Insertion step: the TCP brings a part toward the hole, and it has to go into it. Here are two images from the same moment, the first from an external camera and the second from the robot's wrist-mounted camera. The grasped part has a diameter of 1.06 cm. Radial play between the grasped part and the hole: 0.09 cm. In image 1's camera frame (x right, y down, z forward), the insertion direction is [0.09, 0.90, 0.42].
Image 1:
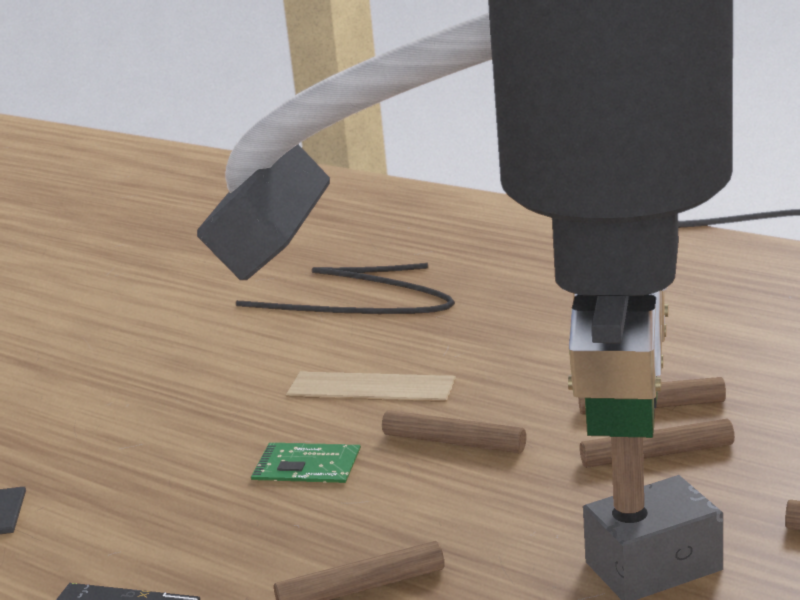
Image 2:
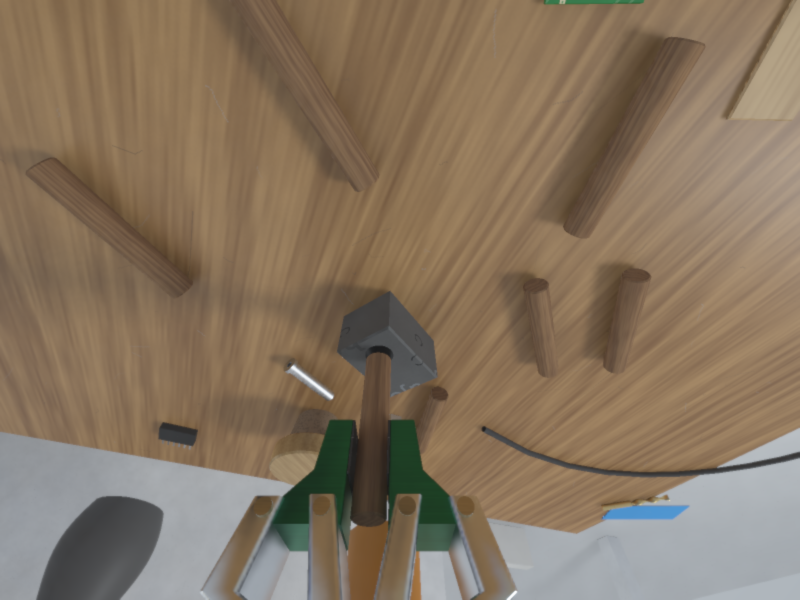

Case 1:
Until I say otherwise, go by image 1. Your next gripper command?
It's lined up and straight, so push it straight in.
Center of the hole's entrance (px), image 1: (629, 512)
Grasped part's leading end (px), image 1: (629, 505)
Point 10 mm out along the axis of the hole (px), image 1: (629, 488)
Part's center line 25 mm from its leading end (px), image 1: (627, 443)
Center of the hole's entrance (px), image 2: (379, 355)
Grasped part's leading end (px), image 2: (378, 360)
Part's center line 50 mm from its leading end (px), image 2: (370, 480)
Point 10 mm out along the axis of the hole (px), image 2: (378, 373)
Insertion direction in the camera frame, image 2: [0.00, -0.62, 0.79]
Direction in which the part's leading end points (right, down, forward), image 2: [0.00, -0.62, 0.78]
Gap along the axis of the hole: 3.0 mm
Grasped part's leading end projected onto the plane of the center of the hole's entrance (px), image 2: (379, 354)
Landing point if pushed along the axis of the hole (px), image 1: (629, 513)
